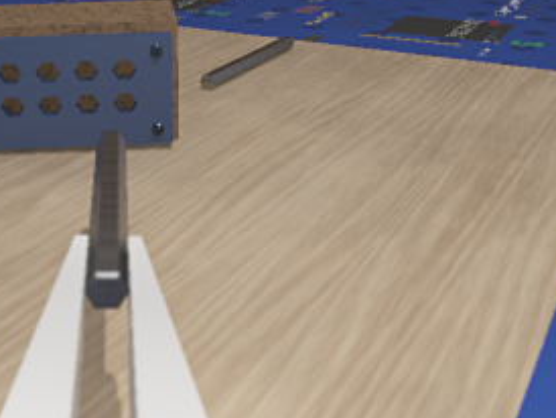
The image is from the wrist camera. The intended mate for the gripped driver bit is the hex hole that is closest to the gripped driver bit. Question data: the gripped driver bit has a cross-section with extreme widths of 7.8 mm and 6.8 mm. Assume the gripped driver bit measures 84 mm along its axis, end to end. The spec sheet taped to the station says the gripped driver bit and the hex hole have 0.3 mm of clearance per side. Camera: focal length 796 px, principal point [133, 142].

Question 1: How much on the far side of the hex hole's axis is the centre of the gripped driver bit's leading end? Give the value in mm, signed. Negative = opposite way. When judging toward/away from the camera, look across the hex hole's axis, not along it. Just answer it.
+0.4
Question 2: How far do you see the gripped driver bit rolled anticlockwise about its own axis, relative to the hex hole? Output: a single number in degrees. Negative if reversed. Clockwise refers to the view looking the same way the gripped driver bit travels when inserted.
-3.7
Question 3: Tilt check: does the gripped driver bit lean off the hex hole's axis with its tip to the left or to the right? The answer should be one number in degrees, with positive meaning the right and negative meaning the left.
+0.1
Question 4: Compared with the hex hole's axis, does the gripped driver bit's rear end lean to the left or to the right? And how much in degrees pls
0.1 deg left
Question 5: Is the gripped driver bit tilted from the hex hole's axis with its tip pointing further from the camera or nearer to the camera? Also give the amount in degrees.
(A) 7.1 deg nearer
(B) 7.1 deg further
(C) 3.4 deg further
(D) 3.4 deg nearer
C
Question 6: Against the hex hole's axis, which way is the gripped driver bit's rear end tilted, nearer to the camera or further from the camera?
nearer
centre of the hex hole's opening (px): [124, 69]
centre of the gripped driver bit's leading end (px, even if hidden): [111, 142]
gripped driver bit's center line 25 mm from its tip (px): [110, 174]
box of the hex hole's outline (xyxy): [112, 59, 135, 80]
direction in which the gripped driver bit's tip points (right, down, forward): [-0.02, -0.30, 0.95]
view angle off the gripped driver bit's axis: 17.5 deg
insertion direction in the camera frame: [-0.02, -0.36, 0.93]
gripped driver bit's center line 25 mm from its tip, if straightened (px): [110, 180]
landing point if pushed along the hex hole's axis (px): [112, 71]
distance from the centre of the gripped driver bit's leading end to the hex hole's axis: 4.0 mm
